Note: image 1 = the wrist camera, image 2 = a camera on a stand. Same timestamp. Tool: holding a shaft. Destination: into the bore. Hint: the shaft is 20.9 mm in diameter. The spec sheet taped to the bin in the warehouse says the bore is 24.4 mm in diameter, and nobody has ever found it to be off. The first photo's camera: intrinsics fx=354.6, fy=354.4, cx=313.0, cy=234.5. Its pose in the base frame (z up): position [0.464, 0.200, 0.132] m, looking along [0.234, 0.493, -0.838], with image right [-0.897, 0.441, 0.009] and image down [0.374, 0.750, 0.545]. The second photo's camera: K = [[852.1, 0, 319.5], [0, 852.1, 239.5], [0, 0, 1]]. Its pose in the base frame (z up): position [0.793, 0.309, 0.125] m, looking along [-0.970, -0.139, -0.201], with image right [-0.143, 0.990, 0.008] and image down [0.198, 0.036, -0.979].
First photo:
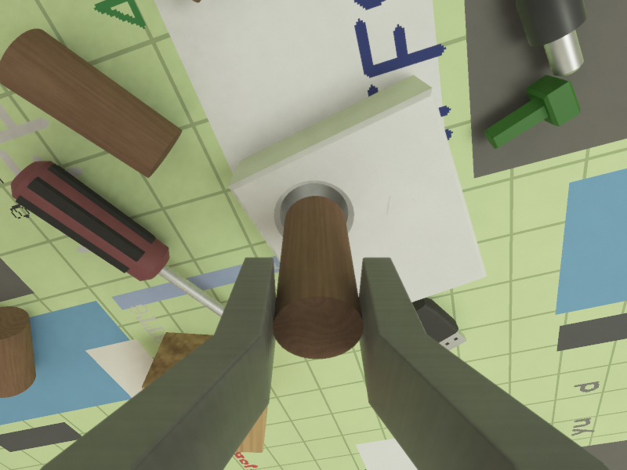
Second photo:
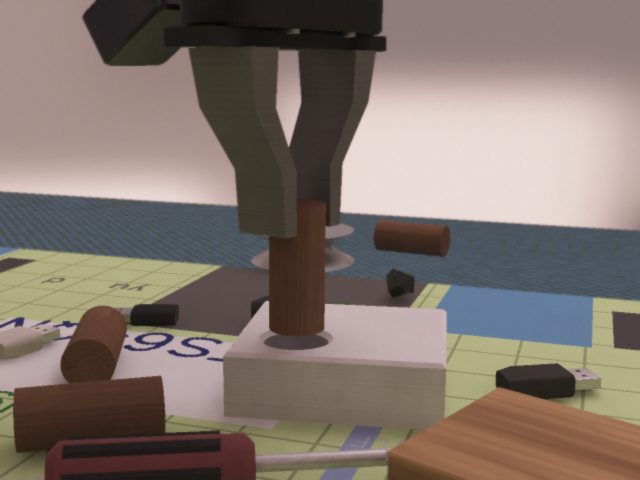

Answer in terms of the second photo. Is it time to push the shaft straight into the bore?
Yes. It's lined up and straight, so slide it straight in.

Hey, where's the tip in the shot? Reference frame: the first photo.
(315,223)

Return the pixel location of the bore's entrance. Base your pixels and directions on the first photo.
(314,217)

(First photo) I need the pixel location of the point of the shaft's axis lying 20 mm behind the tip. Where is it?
(316,258)

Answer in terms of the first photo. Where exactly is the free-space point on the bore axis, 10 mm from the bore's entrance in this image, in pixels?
(314,232)

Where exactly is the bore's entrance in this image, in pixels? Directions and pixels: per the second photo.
(296,337)

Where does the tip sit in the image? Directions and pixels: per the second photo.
(296,327)

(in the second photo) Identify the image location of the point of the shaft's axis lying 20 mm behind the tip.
(297,276)

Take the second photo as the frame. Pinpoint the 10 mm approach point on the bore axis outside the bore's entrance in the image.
(296,312)

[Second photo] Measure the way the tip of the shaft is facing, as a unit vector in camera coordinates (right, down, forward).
[-0.01, 0.98, 0.20]

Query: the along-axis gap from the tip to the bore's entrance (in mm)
3.9

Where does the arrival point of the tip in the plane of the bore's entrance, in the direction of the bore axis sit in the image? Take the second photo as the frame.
(296,337)

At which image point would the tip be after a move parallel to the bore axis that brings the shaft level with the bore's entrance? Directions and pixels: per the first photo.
(315,217)
